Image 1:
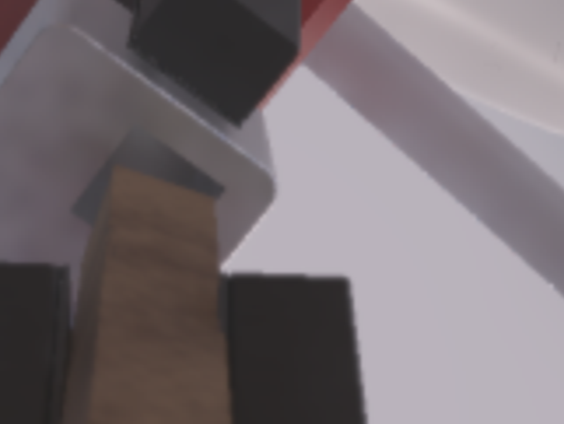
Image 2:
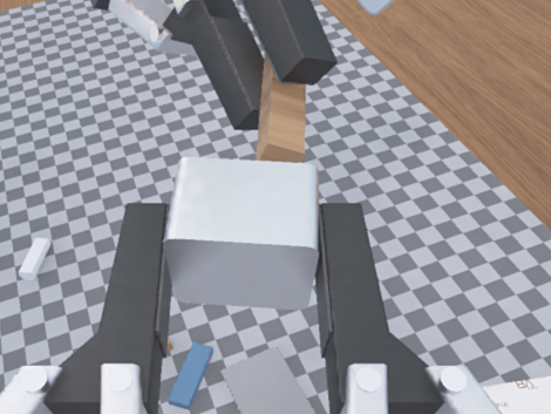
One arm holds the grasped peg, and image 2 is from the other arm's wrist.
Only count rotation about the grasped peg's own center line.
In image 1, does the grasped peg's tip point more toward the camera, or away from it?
away
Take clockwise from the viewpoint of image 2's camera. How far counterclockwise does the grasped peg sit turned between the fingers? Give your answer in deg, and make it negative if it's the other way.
+17
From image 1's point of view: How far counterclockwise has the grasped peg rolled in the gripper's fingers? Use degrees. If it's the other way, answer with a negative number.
-17
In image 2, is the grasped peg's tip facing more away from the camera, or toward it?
toward
